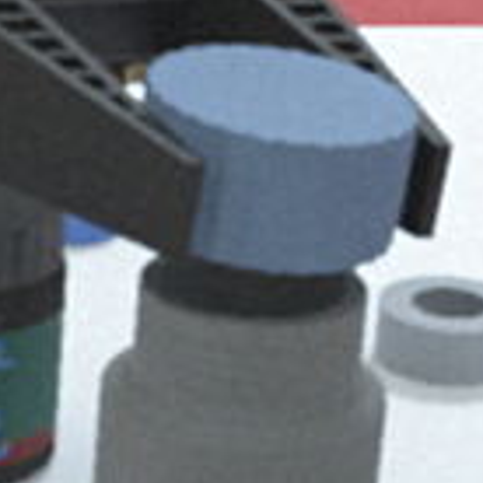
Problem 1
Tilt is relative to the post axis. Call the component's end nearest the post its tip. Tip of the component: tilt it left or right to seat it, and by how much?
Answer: Right by 5°

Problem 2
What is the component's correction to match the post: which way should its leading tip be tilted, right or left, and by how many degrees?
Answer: Right, 5 degrees

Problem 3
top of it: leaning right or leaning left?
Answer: right
